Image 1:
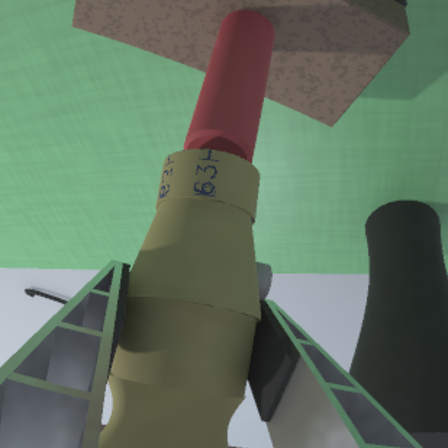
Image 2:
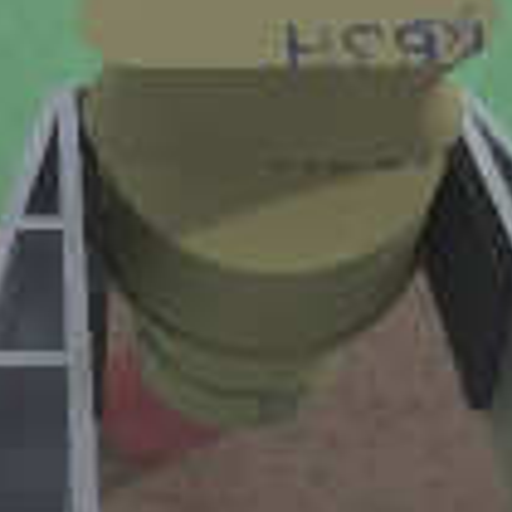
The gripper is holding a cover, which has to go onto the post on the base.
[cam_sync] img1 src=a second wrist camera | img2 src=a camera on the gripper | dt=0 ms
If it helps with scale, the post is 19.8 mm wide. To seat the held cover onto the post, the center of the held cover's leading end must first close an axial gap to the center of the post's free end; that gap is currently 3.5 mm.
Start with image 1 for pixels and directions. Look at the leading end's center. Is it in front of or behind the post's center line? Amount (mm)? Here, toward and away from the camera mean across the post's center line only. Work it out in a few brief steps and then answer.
Image 1: leading end at (211, 170), post at (217, 156)
Image 2: leading end at (238, 331), post at (231, 351)
Let g be the gap along the axis, d the offset away from image 1's camera, and s the offset to the right in image 1
s ≈ -0.5 mm
In image 1 it looks 4.0 mm out along the axis: 0.78 g + 0.63 d = 4.0
In image 2 it looks -1.6 mm across the axis (down is positive): -0.91 d - 0.42 s = -1.6
Solving: g = 3.5 mm, d = 2.0 mm
Answer: Behind, 2.0 mm

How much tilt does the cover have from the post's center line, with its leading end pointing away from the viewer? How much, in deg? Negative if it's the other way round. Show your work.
If it were straight, the cover would be seen about 53° from end-on
It's seen about 67° from end-on
Its tail end leans 67 - 53 = 14° away from the viewer, so its leading end points toward the viewer
Answer: -14
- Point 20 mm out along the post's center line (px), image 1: (201, 215)
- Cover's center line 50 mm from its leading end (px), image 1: (183, 351)
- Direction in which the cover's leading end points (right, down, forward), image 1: [0.18, -0.97, 0.19]
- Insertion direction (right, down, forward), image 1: [0.27, -0.87, 0.42]
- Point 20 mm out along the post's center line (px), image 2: (265, 328)
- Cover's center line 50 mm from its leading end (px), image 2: (268, 152)
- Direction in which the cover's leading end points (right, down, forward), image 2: [0.06, 0.57, 0.82]
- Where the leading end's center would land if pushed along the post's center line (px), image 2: (232, 335)
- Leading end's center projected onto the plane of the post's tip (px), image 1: (214, 160)
